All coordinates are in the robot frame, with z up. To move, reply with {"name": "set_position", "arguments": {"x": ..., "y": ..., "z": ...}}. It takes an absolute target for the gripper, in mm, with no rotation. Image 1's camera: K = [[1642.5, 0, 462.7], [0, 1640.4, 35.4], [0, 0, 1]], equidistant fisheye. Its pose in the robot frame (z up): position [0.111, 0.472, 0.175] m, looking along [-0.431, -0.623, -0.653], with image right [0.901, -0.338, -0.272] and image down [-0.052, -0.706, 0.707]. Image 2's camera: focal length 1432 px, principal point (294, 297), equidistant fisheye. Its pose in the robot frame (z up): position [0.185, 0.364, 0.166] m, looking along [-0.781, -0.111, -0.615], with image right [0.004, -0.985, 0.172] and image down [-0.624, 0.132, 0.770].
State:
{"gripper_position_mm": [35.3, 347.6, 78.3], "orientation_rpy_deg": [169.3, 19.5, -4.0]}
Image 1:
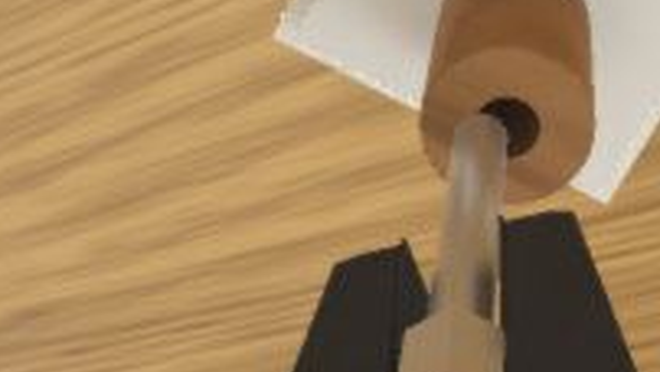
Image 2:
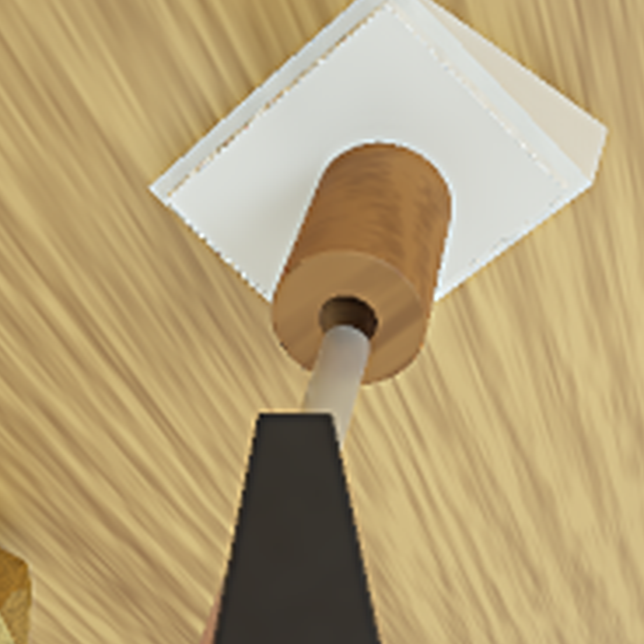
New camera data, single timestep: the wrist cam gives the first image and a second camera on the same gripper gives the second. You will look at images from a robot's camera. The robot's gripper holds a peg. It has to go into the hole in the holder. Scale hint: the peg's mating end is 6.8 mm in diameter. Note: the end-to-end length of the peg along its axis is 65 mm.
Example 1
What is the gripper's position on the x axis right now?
35.3

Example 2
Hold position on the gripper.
{"name": "set_position", "arguments": {"x": 35.3, "y": 347.6, "z": 78.3}}
